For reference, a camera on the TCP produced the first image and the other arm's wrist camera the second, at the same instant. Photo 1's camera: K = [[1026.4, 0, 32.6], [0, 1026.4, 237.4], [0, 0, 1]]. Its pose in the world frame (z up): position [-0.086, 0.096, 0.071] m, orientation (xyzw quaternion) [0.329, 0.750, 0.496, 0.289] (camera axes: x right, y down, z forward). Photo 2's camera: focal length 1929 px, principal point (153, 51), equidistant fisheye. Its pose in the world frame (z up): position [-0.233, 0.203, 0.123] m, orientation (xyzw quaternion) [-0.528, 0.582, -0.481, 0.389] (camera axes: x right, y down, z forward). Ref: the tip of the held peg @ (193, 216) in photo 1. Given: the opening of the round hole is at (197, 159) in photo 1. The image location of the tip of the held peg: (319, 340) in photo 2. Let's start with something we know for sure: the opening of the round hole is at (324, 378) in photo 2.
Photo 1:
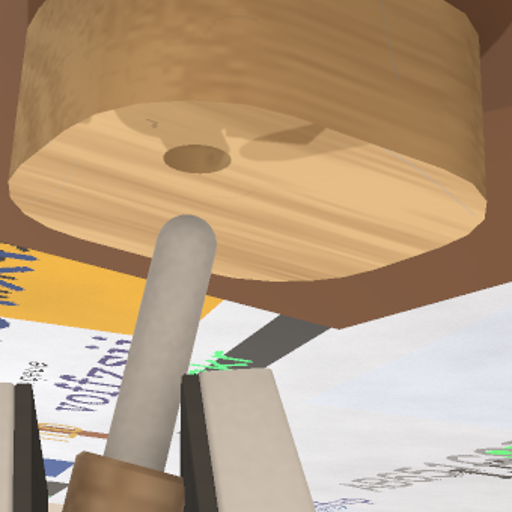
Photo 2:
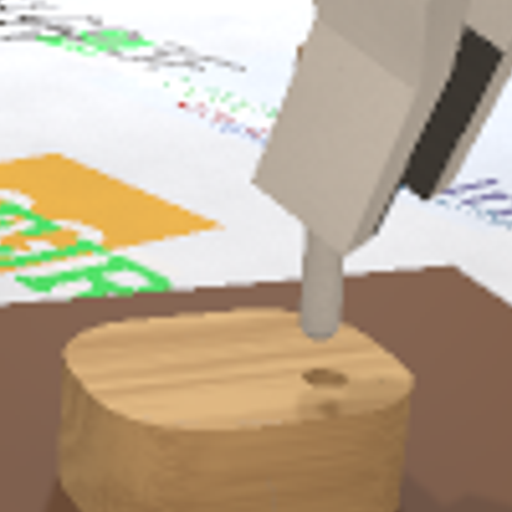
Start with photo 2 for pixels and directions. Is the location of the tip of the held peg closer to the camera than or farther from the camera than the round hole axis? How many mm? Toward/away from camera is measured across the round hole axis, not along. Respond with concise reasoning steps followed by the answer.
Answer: Photo 2: tip at (319, 340), round hole at (324, 378)
Photo 1: tip at (193, 216), round hole at (197, 159)
Let g be the gap along the axis, d the offset away from photo 2's camera, and s the offset to the right in photo 2
s ≈ -1.1 mm
In photo 2 it looks 4.3 mm out along the axis: 0.92 g + 0.39 d = 4.3
In photo 1 it looks 0.0 mm across the axis (right is positive): -0.87 d - 0.5 s = 0.0
Solving: g = 4.4 mm, d = 0.6 mm
So: 0.6 mm farther
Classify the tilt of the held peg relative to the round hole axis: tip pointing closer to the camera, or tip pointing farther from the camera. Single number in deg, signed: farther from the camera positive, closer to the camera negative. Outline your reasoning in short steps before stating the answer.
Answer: Tip at (319, 340)
10 mm back along its center line: (323, 254)
If it were straight, that would be at (326, 258)
The difference has a component of 6.2 px farther from the camera
At about 2.88 px/mm, that's 6.2 / 2.88 = 2.2 mm
Its tail end leans asin(2.2 / 10) = 13° that way, so its tip points closer to the camera
So: -13
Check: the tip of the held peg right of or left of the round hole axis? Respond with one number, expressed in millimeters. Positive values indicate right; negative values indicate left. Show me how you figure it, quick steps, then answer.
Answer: Tip at (319, 340), round hole at (324, 378)
Gap along the axis ≈ 4.4 mm
Pushed straight in, it lands at (315, 375)
Its miss has a component of 9.3 px left
Scale that way ≈ 8.61 px/mm
Offset = 9.3 / 8.61 = 1.1 mm
So: -1.1
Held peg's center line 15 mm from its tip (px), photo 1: (148, 400)
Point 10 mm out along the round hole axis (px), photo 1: (190, 277)
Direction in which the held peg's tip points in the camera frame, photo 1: [0.26, -0.95, 0.18]
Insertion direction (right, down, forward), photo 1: [0.11, -0.93, 0.34]
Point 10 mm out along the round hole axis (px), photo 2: (332, 297)
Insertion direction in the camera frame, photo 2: [-0.05, 0.97, 0.23]
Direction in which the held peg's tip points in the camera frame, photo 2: [-0.05, 1.00, 0.02]
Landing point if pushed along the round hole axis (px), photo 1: (196, 166)
